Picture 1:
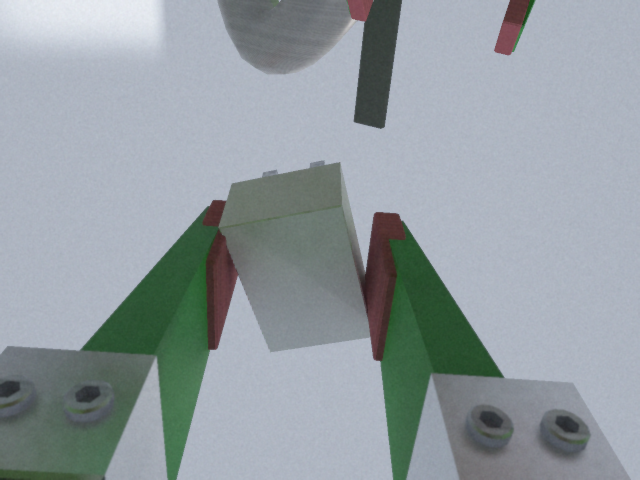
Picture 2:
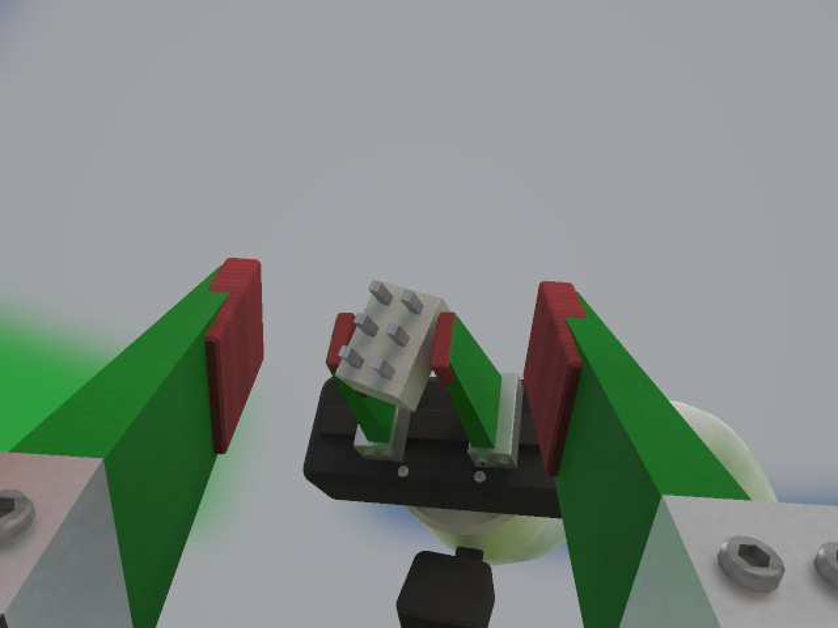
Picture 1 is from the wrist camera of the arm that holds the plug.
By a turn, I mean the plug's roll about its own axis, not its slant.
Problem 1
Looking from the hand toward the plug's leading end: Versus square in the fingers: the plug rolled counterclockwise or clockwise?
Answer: Counterclockwise
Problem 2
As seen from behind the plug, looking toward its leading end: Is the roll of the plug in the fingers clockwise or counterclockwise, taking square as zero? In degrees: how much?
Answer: 17 degrees counterclockwise
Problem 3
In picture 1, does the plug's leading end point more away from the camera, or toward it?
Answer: Away
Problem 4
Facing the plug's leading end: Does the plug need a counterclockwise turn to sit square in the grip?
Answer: Yes
